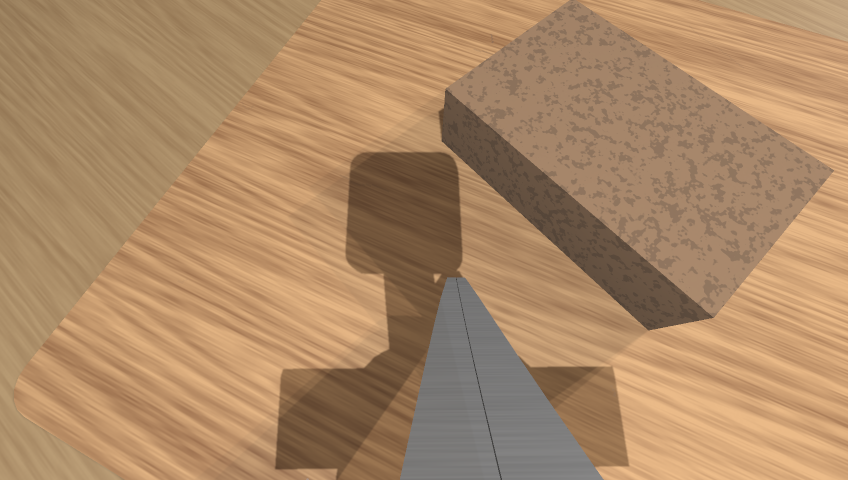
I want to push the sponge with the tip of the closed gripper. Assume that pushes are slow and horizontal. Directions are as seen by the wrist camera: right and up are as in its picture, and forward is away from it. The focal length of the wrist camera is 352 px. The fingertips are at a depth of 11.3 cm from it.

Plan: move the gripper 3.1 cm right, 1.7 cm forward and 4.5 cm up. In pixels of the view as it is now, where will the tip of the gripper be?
(534, 164)

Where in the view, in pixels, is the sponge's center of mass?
(608, 153)

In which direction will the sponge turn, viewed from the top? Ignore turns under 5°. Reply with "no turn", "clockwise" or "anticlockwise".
clockwise
